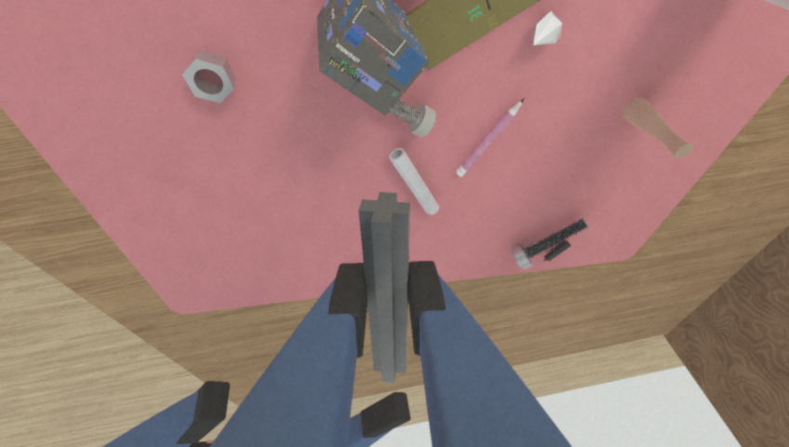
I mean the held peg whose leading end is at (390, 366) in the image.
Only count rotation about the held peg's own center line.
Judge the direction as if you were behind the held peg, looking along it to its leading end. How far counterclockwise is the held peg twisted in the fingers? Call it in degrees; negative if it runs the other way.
-9.2
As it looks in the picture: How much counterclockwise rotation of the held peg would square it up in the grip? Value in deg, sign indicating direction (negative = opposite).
9.2
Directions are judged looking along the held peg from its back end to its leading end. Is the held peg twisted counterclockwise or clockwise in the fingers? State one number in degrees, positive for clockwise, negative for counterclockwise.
9.2
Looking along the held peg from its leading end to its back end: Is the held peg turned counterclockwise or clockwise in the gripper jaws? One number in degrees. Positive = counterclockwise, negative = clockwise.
9.2
